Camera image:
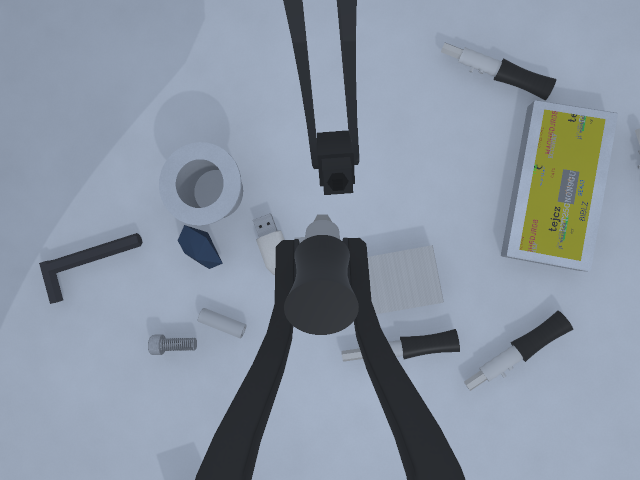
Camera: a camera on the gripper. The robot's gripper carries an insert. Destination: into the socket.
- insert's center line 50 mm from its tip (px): (321, 273)
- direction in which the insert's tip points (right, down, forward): [0.01, -0.26, 0.97]

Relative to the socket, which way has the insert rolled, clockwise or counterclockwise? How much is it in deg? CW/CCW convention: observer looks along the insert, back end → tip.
clockwise, 3 degrees

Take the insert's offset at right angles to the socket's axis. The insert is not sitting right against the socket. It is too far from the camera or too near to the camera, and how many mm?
Too far from the camera, by 5.5 mm.

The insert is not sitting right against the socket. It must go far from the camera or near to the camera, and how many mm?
Near to the camera, by 5.5 mm.
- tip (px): (322, 223)

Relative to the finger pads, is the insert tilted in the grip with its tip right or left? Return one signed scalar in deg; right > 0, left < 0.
1
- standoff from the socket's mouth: 21.6 mm

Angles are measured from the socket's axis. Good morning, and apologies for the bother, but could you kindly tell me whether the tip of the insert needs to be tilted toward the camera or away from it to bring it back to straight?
Toward

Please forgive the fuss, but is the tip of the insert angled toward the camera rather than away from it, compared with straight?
No
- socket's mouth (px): (337, 182)
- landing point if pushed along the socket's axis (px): (321, 197)
